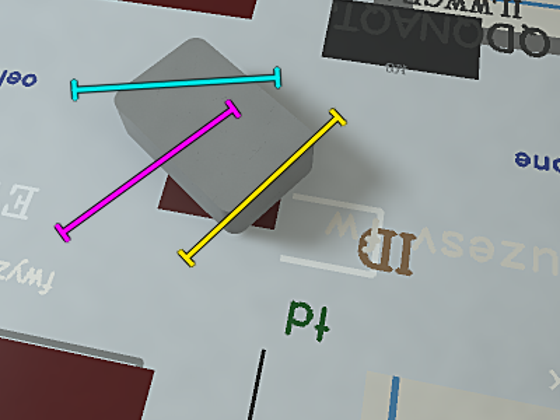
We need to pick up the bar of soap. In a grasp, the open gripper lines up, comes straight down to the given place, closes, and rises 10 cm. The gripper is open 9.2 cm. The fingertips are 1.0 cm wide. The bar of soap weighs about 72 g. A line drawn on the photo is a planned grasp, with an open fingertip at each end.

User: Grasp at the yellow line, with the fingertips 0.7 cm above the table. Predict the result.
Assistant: It's held firmly, and lifts cleanly.
